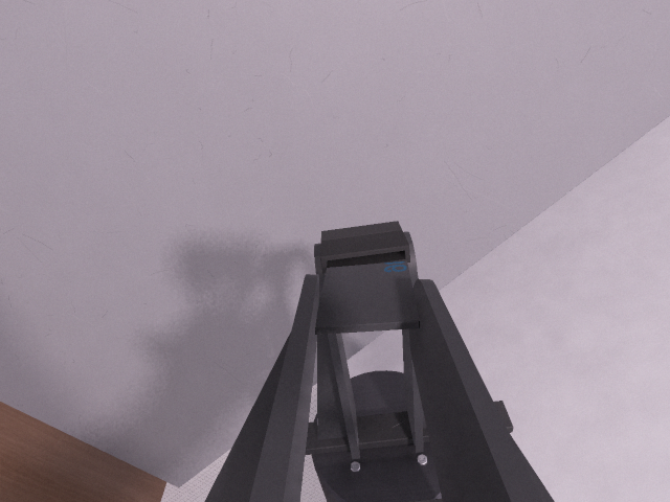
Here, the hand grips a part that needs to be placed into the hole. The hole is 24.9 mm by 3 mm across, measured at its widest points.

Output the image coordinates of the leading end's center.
[366, 267]

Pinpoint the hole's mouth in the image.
[365, 260]

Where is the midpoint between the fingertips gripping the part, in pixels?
[364, 299]

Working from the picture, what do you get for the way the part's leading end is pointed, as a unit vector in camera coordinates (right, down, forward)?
[0.08, -0.40, 0.91]

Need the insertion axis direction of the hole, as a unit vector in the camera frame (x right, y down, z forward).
[-0.01, -0.39, 0.92]

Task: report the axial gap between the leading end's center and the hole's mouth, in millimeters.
5.3

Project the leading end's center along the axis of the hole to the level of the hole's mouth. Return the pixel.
[365, 259]

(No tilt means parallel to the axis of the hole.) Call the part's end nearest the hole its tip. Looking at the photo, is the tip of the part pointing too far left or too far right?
It's pointing too far right.

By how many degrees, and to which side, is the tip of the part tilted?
5° to the right

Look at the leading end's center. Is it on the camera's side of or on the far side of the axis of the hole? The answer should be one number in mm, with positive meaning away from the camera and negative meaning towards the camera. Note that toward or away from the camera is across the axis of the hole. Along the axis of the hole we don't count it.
0.0

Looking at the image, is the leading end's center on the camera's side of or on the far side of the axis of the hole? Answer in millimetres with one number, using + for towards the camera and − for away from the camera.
0.0

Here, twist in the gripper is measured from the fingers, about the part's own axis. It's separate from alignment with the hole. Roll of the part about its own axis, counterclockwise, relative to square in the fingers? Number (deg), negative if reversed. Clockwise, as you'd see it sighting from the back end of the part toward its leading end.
9

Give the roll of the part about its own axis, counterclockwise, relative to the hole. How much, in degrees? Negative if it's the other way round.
-1

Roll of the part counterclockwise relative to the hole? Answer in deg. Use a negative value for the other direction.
-1
